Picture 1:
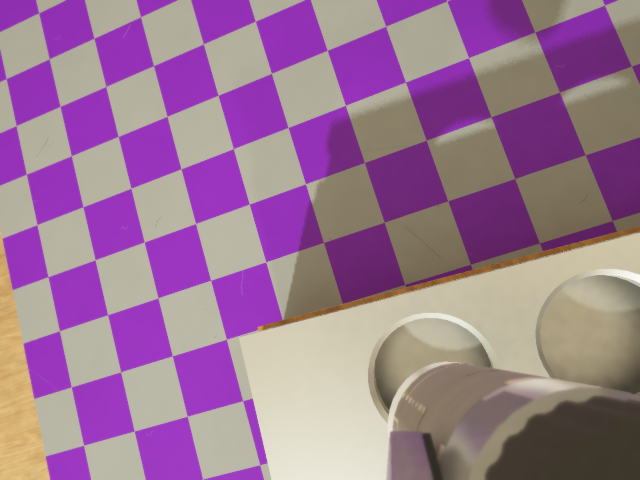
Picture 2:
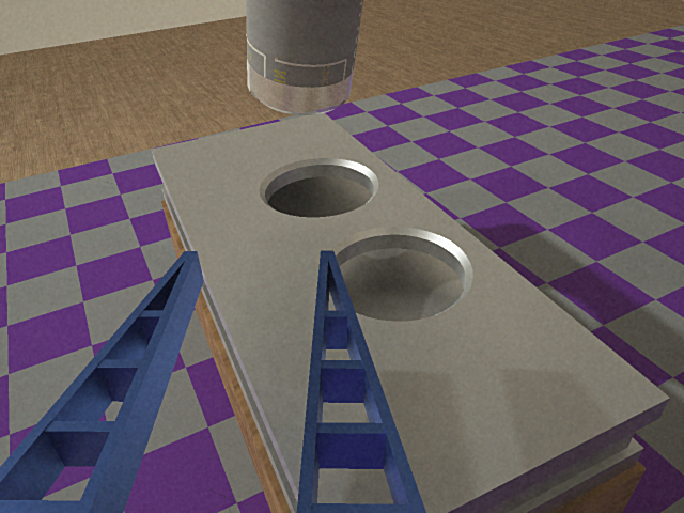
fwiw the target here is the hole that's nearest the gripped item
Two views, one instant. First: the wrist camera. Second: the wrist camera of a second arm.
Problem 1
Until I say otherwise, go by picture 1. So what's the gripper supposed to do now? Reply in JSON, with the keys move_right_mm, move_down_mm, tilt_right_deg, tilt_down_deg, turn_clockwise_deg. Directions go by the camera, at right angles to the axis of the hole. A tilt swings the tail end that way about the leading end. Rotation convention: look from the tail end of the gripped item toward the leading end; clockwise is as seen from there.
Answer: {"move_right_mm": -3.5, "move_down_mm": -4.9, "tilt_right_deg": -11, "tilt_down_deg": 7, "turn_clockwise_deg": 0}
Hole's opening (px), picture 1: x=433, y=378
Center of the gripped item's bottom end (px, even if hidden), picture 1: x=451, y=427
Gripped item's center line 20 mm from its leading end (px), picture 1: x=473, y=443
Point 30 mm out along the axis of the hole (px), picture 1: x=436, y=399
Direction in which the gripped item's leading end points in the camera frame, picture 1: [0.02, 0.21, 0.98]
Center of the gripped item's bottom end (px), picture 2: x=299, y=90
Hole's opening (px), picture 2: x=319, y=185
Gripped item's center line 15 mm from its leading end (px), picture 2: x=301, y=49
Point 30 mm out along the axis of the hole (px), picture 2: x=313, y=113
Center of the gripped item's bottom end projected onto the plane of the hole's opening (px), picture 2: x=308, y=191
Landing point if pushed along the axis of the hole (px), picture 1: x=443, y=393

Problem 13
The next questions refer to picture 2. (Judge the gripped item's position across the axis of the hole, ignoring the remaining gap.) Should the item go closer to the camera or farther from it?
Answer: Farther

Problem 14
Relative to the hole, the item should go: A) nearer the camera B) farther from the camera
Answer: B

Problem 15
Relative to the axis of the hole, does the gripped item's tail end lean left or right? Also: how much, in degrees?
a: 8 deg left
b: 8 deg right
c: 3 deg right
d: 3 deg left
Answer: b

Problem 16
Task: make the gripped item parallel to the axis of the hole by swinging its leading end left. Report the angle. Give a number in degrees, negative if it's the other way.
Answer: -8
